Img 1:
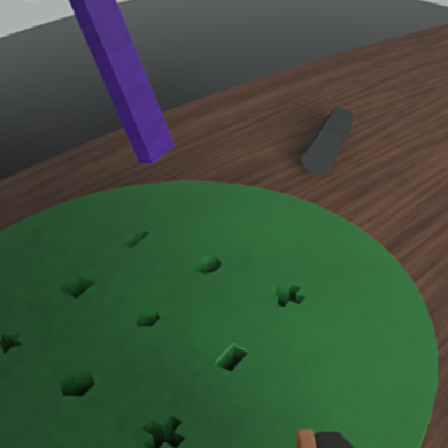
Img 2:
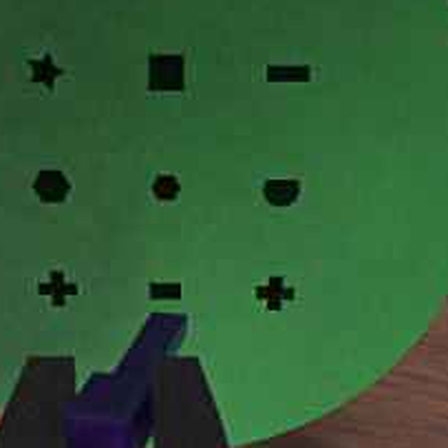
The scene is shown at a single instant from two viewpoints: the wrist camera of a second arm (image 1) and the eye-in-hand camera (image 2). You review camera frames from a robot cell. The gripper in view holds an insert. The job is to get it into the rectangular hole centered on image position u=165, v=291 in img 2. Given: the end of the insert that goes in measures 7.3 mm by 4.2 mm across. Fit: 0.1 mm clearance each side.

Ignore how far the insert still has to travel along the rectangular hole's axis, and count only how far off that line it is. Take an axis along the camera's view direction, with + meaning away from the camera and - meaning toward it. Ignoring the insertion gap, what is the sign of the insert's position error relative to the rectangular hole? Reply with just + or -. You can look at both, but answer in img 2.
-
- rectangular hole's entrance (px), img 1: x=231, y=357
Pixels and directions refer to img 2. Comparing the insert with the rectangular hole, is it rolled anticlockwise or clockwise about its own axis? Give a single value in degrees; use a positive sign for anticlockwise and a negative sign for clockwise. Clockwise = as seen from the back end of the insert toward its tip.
-1
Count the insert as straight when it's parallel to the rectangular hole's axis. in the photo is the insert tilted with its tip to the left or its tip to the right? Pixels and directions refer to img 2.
right
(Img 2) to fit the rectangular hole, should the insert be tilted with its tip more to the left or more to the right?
left
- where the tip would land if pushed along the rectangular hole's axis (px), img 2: x=178, y=223
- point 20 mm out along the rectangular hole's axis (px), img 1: x=227, y=294
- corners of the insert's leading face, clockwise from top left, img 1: x=138, y=163, x=160, y=145, x=174, y=145, x=152, y=163
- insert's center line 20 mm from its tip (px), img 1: x=121, y=69
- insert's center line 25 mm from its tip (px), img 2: x=146, y=362
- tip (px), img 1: x=156, y=154
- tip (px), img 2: x=169, y=322
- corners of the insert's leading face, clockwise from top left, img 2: x=152, y=311, x=187, y=314, x=186, y=334, x=151, y=331
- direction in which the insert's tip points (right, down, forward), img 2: [0.19, -0.35, 0.92]
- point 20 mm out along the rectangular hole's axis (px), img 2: x=161, y=331
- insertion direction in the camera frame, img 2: [0.06, -0.55, 0.84]
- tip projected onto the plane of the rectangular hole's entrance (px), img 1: x=180, y=323
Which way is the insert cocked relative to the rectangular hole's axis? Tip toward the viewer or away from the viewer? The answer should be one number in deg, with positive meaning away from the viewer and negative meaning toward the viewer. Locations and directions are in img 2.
11
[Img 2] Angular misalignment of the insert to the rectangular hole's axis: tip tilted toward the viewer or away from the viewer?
away
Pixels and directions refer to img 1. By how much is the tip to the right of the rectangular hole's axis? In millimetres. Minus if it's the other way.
-12.0
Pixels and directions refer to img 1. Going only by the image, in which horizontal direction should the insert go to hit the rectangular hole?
Rightward
